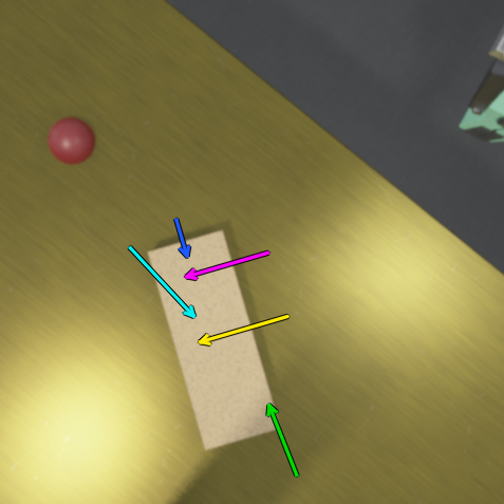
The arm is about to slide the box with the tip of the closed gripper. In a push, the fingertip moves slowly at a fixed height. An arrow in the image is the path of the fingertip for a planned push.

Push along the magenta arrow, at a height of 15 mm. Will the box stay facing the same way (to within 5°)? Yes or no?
No

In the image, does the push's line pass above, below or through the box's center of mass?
Above it

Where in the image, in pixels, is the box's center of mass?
[213, 337]

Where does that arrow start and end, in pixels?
From [268, 252] to [186, 276]
